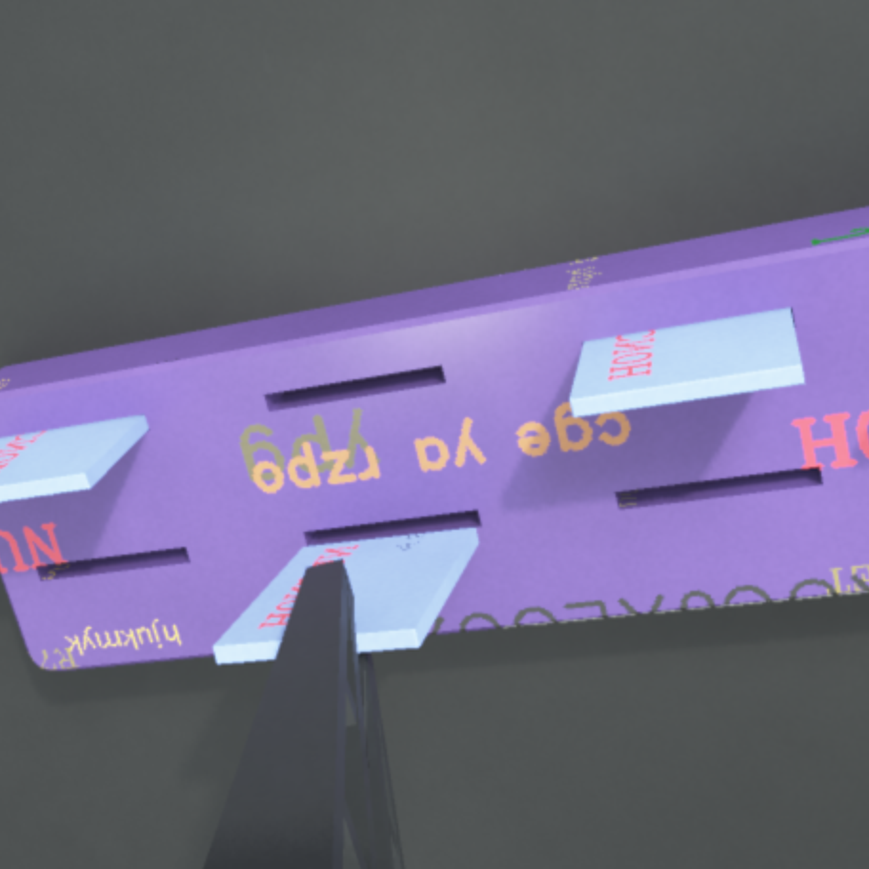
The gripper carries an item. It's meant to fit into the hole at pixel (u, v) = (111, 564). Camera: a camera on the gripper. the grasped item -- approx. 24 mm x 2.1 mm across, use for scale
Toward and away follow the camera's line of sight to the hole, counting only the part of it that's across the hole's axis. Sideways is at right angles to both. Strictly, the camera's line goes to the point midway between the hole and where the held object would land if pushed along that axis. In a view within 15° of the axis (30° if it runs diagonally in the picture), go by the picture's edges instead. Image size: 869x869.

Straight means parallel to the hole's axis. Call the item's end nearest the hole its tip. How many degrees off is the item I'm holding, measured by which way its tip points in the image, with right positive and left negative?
6°
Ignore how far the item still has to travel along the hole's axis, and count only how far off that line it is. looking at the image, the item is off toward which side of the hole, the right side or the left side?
the right side
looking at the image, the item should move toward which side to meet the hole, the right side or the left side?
the left side
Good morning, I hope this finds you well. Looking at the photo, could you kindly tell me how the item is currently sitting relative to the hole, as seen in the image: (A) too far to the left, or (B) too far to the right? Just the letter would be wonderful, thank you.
B
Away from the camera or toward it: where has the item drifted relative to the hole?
Toward it
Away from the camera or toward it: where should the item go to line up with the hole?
Away from it
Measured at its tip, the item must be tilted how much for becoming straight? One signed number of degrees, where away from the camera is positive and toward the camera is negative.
-4°
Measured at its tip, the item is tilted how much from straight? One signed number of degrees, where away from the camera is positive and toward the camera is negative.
+4°
